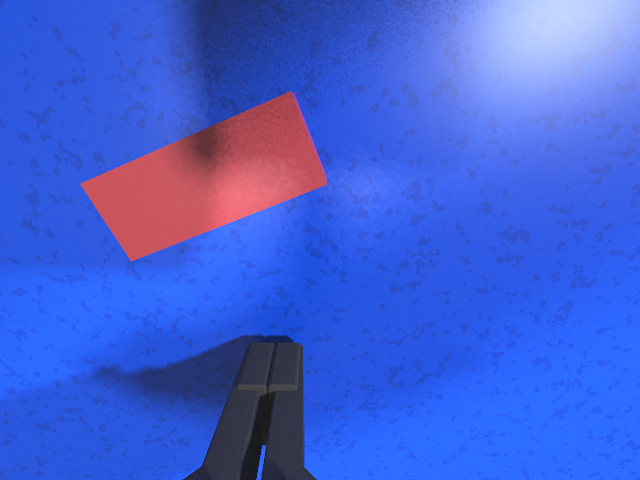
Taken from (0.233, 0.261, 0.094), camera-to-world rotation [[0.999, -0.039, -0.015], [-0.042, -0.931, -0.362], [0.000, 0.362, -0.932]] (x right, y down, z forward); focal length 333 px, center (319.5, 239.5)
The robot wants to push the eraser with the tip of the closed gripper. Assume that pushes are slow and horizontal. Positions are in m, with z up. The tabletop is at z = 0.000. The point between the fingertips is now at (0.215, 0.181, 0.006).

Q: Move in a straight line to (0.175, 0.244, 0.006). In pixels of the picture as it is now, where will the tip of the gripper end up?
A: (107, 187)

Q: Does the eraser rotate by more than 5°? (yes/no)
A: yes
